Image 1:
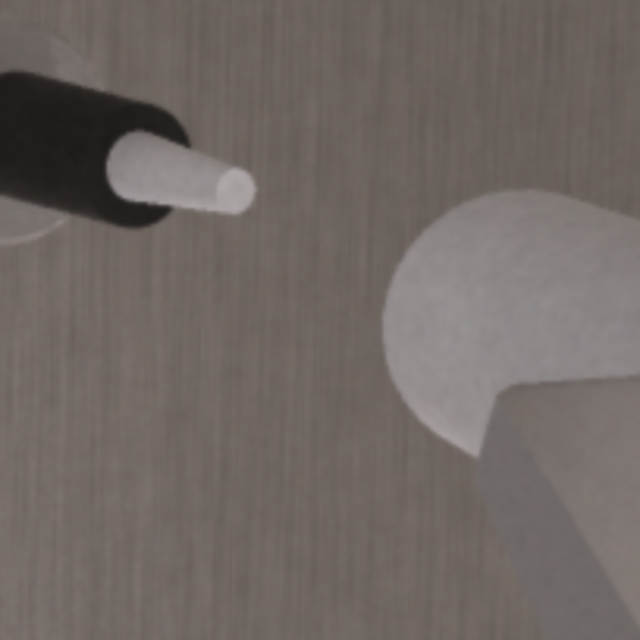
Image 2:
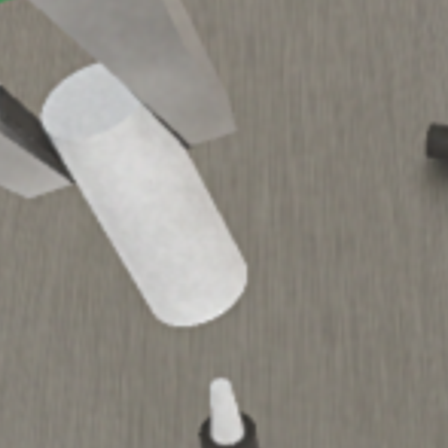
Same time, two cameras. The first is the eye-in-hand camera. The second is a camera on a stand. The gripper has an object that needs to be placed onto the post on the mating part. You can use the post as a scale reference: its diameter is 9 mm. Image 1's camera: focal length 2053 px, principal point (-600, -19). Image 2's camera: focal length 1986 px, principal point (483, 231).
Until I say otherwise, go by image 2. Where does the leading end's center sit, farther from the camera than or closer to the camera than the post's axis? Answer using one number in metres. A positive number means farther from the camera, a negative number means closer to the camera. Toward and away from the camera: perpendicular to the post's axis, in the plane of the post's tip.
-0.0027

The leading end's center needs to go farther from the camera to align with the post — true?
yes

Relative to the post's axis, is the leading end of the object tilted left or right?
right
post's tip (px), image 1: (235, 191)
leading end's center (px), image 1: (515, 322)
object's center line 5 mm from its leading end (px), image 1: (572, 348)
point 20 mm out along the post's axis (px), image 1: (494, 258)
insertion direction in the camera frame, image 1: [-0.25, -0.07, 0.96]
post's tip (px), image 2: (220, 385)
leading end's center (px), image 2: (199, 288)
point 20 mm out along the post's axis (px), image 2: (204, 283)
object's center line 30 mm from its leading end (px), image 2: (106, 121)
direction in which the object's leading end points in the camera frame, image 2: [0.27, 0.68, 0.69]
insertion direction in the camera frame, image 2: [0.01, 0.72, 0.69]
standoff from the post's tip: 0.0219 m
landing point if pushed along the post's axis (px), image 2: (217, 401)
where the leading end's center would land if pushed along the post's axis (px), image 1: (228, 237)

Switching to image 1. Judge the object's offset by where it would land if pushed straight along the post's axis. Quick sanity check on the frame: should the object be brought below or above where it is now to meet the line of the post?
Above

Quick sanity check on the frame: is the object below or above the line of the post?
Below
